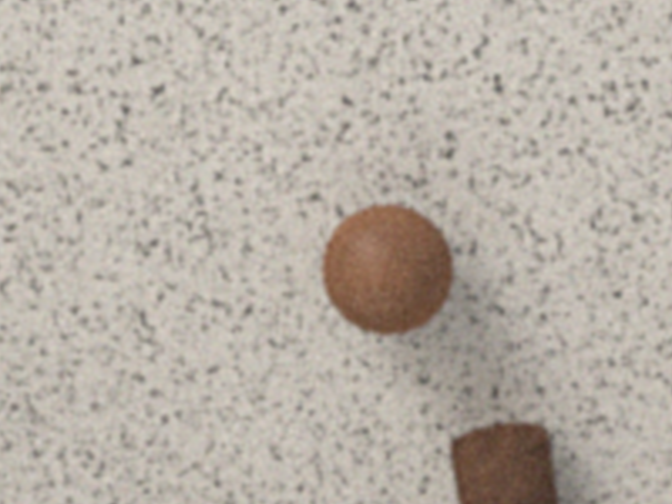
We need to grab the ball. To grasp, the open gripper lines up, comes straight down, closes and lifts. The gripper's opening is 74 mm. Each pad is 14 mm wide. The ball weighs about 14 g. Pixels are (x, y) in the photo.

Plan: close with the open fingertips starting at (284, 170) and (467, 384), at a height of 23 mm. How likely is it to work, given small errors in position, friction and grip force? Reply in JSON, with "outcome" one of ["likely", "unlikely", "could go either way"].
{"outcome": "could go either way"}
